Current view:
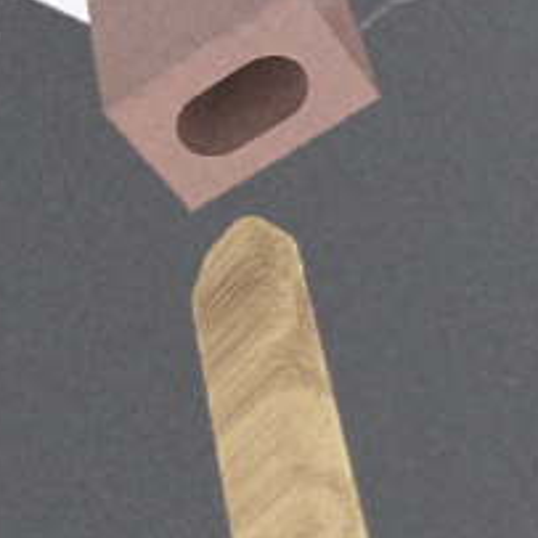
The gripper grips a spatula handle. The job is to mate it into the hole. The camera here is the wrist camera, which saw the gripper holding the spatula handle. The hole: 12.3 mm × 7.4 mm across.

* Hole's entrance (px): (241, 107)
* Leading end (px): (237, 244)
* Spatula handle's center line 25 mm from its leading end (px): (282, 467)
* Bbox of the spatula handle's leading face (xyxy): [206, 216, 268, 271]
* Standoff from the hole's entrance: 19 mm
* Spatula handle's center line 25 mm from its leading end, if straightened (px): (287, 470)
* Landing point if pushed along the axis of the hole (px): (206, 108)
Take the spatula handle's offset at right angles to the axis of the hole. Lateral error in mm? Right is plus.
-3 mm
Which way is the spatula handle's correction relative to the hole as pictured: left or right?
Right
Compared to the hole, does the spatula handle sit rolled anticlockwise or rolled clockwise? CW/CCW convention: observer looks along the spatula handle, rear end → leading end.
Anticlockwise
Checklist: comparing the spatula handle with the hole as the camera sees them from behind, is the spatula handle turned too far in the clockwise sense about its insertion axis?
No
